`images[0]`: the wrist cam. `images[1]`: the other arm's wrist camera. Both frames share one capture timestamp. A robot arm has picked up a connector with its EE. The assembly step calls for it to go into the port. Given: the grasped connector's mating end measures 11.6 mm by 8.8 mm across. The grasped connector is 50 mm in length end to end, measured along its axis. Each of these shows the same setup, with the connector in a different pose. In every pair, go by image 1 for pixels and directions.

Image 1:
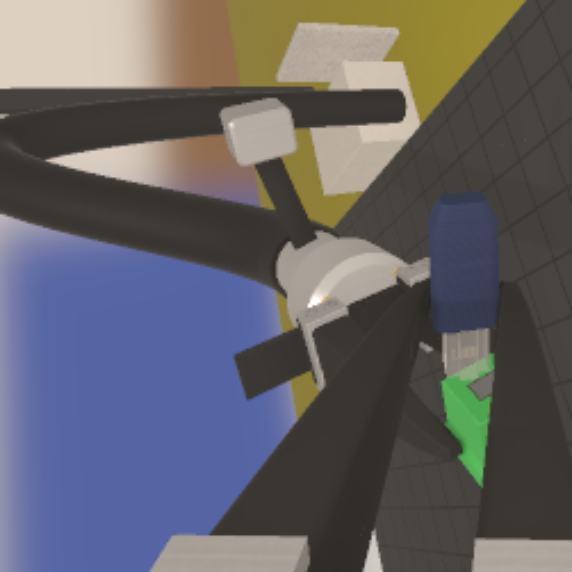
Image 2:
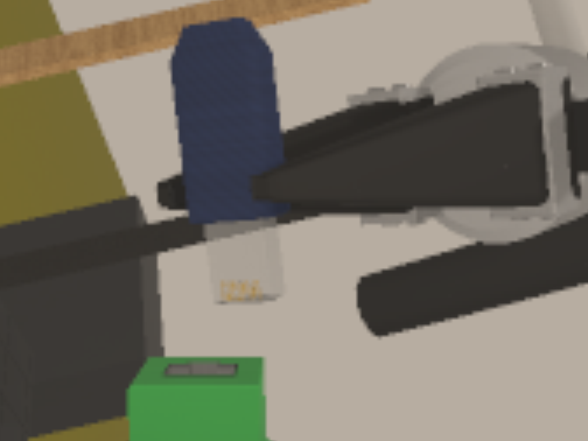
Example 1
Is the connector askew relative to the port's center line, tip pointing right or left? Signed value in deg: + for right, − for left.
-5.9
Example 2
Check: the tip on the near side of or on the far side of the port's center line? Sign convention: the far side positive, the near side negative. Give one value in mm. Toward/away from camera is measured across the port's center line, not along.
-6.2

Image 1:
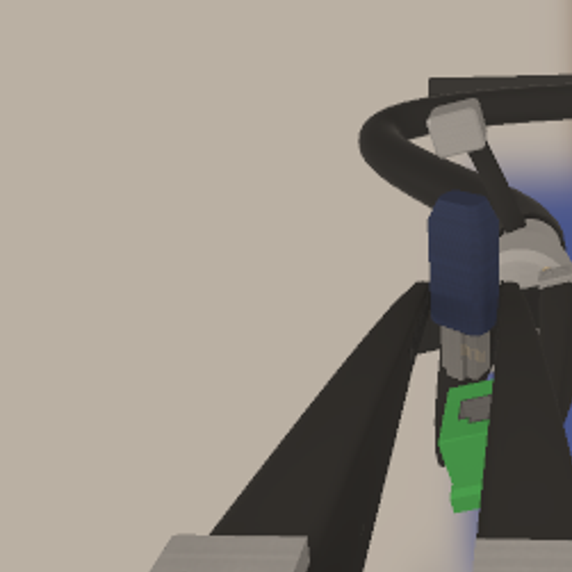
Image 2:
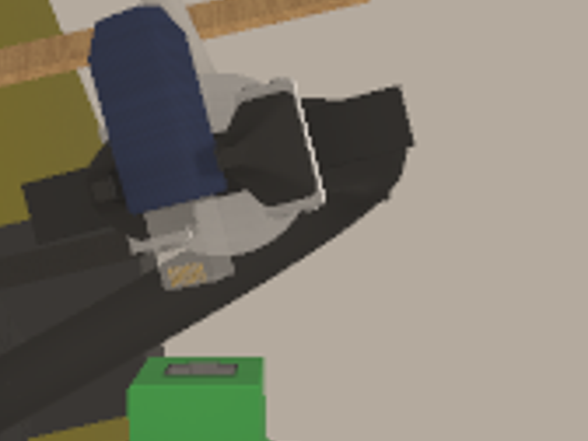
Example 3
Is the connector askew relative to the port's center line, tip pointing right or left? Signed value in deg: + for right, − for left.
-13.9
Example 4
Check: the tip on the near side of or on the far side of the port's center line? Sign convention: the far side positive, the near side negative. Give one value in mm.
-3.1

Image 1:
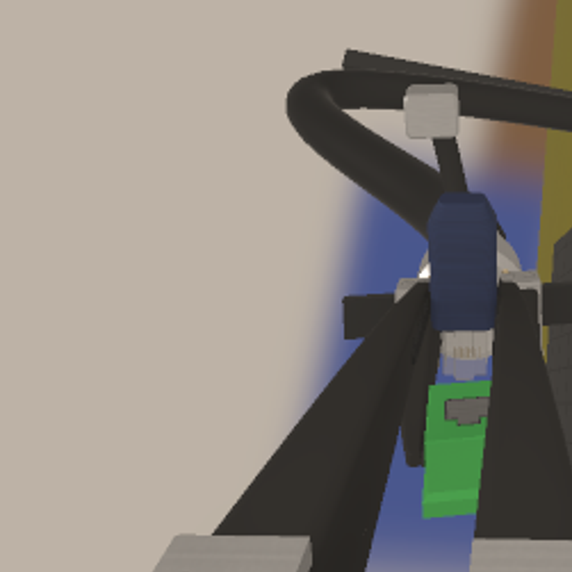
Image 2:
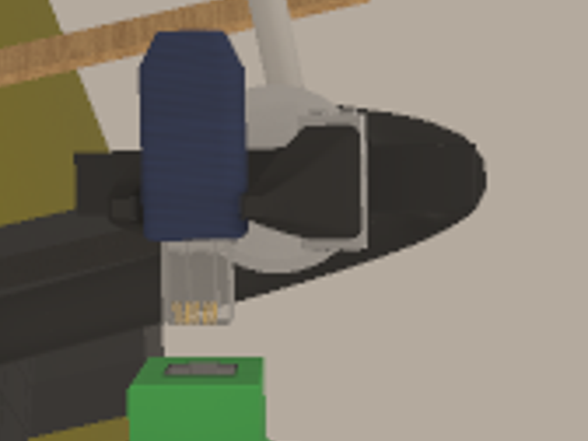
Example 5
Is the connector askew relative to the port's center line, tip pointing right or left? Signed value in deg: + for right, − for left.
-1.2
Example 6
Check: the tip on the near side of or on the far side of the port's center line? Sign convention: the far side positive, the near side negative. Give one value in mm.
4.5

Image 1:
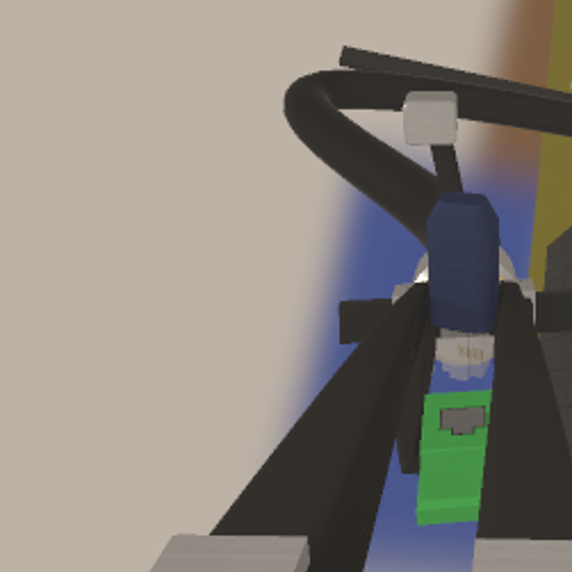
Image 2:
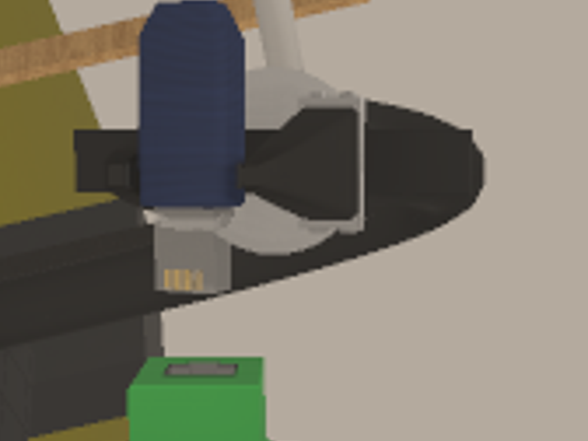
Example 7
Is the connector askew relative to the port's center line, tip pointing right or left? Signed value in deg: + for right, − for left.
0.0
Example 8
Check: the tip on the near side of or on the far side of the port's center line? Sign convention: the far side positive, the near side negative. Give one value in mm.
2.0

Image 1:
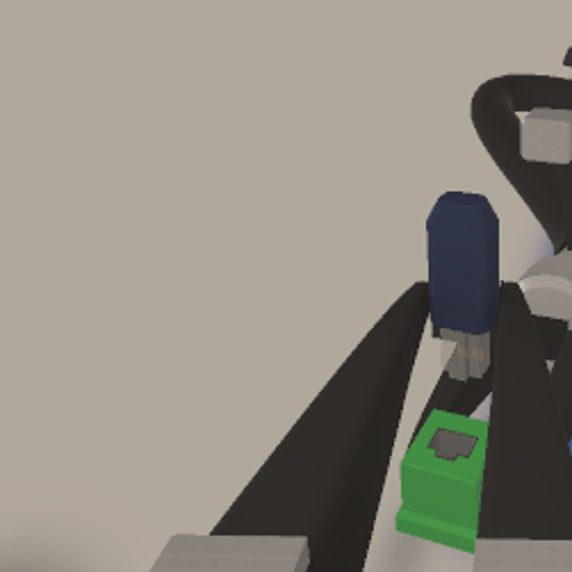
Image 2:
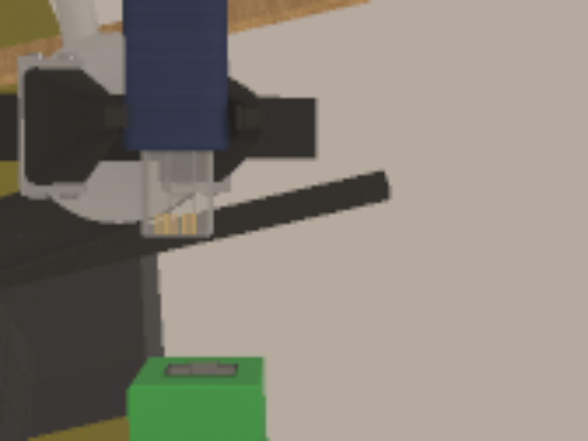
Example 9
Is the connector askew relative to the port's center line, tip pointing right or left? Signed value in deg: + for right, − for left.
0.0
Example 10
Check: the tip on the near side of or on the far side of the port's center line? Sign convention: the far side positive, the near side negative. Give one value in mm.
0.1

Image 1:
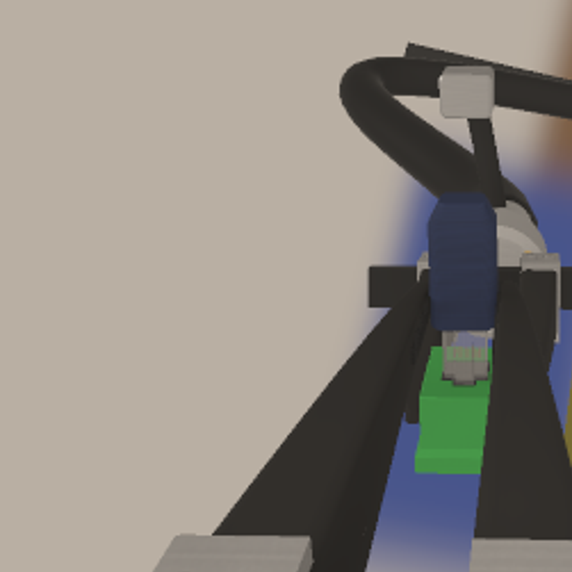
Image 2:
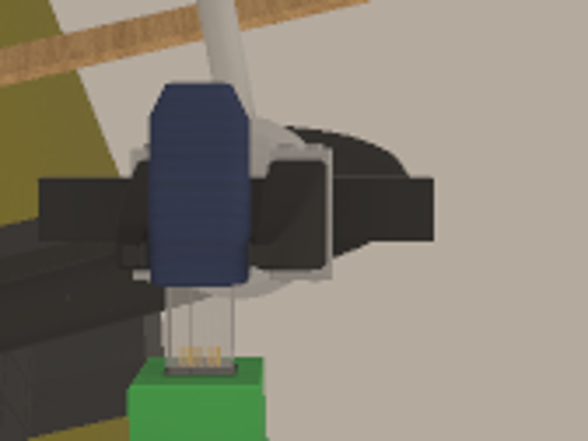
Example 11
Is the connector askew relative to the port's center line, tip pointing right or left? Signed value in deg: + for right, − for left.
0.0
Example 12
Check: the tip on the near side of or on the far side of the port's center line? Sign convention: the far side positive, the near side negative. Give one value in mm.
0.0
